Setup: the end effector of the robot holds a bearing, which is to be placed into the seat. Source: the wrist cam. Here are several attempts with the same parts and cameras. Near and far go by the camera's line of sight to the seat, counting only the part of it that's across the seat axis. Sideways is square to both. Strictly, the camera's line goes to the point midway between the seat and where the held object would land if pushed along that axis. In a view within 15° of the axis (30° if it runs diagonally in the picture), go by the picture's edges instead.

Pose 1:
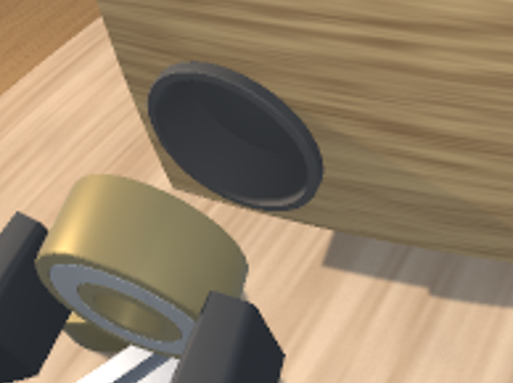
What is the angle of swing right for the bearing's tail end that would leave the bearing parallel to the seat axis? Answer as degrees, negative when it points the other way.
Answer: -7
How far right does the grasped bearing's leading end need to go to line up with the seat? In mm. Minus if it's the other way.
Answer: +3.4
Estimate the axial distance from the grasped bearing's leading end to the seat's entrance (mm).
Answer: 27.5

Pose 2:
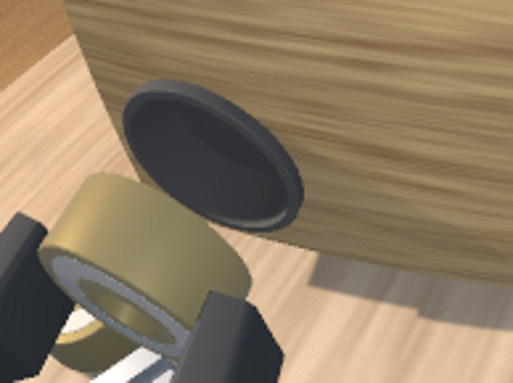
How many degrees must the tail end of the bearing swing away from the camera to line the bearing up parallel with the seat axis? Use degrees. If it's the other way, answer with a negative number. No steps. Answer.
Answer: 0
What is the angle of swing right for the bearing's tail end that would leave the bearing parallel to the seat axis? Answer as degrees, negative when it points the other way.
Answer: 0
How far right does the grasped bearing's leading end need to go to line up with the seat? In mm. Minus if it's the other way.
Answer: 0.0
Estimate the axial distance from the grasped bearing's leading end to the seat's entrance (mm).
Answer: 19.4

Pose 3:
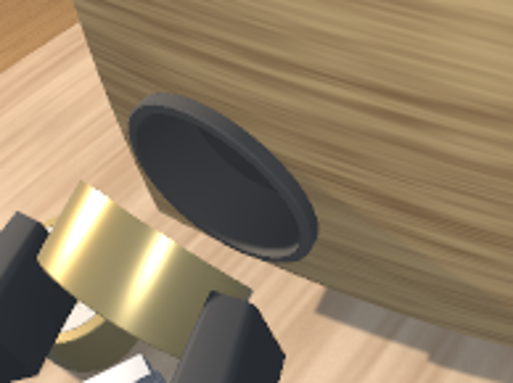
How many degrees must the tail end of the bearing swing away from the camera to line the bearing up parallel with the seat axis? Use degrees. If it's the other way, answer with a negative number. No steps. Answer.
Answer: -17
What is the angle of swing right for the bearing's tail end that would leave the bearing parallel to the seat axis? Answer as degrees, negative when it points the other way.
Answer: -7
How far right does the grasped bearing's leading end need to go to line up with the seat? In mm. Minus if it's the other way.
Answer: +2.2
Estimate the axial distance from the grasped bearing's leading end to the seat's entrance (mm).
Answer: 12.7

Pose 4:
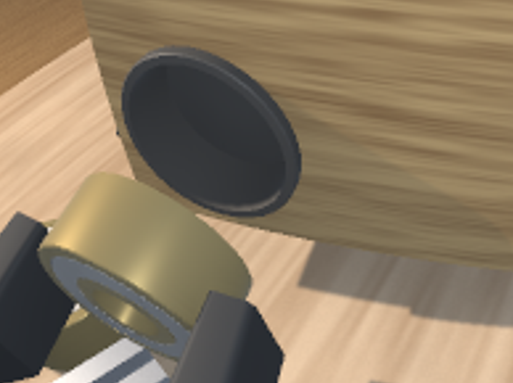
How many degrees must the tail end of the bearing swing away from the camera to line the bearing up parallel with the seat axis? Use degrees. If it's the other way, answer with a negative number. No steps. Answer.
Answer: -7
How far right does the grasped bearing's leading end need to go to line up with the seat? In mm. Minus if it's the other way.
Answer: -4.4
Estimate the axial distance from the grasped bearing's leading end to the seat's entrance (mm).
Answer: 22.2

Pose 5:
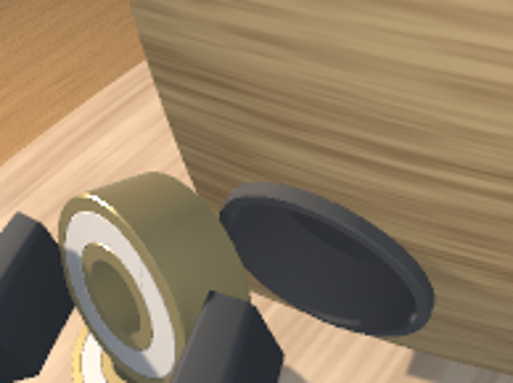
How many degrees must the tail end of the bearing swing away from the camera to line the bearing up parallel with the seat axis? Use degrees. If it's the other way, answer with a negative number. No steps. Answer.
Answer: +21
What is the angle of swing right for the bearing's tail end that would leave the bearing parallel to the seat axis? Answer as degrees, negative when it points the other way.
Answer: +20
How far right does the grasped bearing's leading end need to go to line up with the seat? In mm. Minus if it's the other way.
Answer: +23.3
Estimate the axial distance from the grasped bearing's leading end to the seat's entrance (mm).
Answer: 9.2

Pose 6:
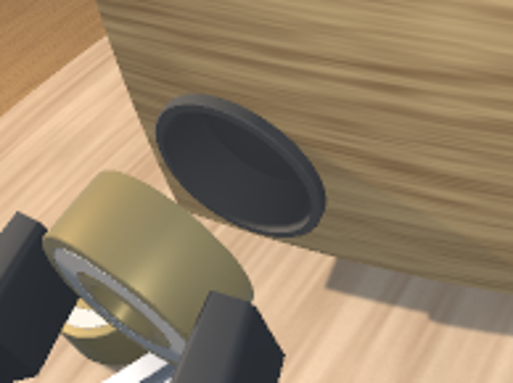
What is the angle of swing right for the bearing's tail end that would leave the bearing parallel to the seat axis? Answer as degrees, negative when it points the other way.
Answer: +4
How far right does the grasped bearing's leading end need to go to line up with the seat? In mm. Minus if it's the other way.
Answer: +4.1
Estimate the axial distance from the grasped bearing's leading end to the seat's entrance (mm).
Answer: 25.3

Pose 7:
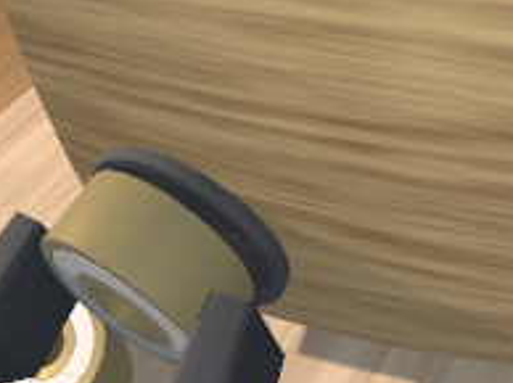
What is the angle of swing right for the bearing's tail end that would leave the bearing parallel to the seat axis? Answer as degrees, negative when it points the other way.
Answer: +3
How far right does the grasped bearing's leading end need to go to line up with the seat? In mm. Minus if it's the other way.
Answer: +2.1
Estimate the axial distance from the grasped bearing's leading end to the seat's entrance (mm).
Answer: 1.4

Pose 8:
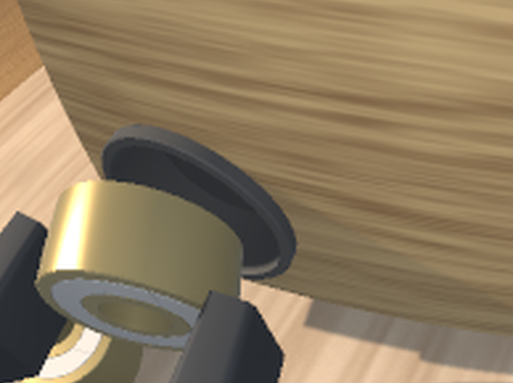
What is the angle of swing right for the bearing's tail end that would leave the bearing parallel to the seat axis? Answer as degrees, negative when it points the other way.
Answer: -17
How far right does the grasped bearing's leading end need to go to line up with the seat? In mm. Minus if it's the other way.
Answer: +5.3
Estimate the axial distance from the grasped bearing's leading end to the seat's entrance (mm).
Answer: 7.6
